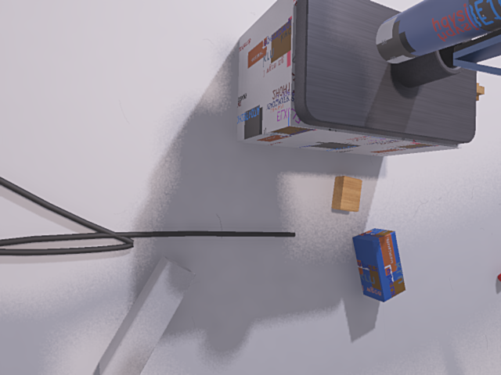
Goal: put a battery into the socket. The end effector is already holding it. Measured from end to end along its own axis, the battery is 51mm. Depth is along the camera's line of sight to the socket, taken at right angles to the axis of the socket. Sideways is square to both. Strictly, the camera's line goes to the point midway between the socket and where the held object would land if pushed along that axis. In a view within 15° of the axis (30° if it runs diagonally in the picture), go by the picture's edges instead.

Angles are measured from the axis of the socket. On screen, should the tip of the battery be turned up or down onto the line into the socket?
down
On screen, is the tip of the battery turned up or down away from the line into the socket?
up
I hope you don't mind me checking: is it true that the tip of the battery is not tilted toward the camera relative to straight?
Yes
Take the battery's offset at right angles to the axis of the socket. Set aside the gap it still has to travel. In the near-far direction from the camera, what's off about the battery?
It's too near the camera.
